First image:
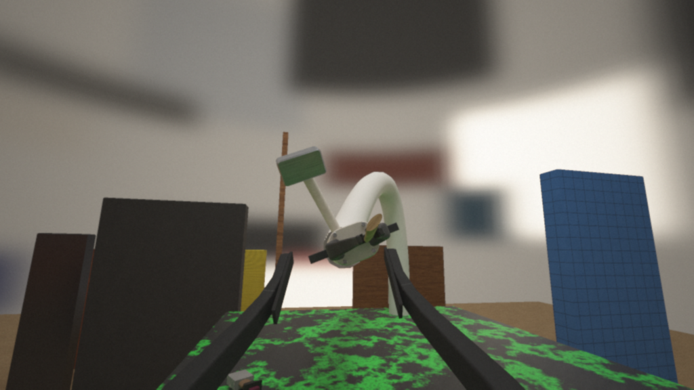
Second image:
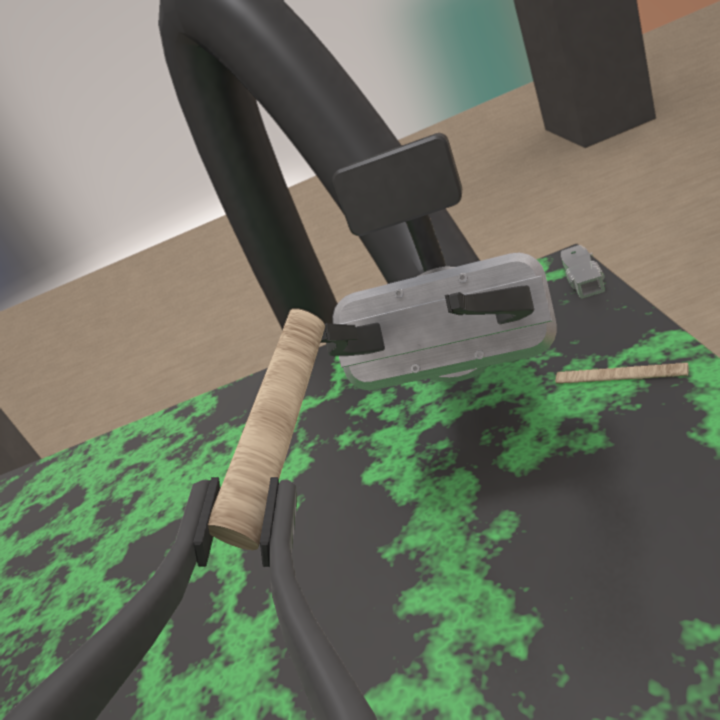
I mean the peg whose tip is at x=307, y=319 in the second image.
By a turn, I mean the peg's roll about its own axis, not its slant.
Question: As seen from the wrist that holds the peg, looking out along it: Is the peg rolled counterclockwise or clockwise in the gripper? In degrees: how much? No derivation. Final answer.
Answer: 27° clockwise
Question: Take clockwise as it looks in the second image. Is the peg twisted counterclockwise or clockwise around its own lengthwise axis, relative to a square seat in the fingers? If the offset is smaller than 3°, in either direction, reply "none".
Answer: Clockwise
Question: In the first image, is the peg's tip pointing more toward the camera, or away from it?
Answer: Toward
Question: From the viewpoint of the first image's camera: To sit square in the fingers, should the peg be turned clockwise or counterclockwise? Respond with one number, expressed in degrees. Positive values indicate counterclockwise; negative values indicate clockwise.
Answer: -27
